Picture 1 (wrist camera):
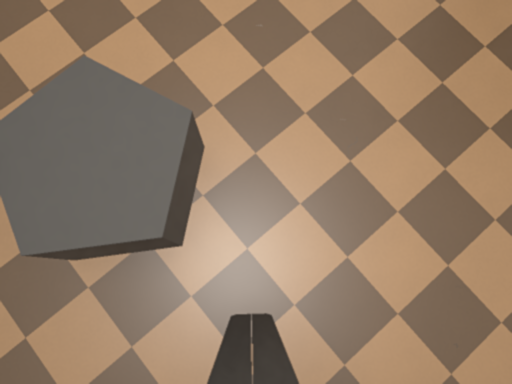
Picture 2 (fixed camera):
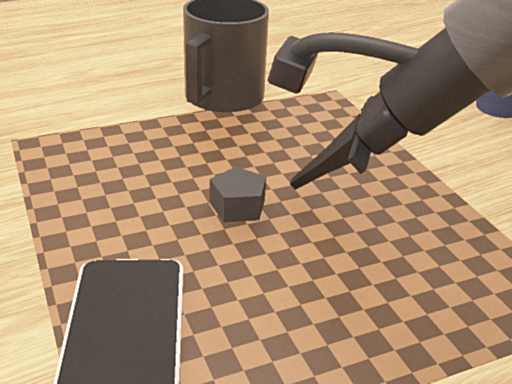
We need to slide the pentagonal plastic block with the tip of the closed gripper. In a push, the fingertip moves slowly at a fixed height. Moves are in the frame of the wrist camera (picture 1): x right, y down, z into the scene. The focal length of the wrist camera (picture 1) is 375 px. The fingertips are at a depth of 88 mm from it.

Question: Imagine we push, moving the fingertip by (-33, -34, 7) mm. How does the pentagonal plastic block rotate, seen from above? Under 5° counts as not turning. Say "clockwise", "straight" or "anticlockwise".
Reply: straight
